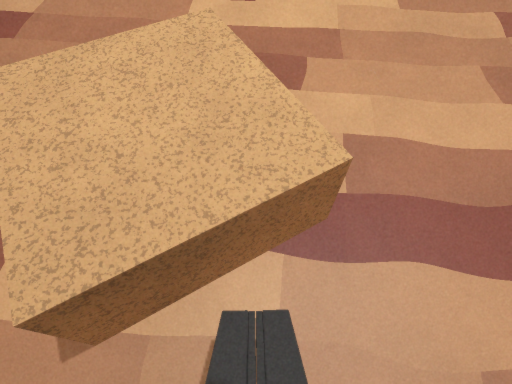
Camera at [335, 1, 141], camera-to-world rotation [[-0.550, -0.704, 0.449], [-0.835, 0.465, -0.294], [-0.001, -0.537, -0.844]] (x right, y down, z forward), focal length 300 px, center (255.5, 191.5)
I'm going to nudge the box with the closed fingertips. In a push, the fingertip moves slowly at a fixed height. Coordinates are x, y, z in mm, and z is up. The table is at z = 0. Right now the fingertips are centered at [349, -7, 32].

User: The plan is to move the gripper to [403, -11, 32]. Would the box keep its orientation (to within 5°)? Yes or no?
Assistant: Yes

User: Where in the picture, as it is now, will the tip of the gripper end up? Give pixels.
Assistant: [192, 203]

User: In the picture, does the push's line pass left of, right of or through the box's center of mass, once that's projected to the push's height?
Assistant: Through it

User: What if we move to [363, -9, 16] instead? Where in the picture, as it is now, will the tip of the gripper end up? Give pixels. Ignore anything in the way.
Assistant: [239, 297]
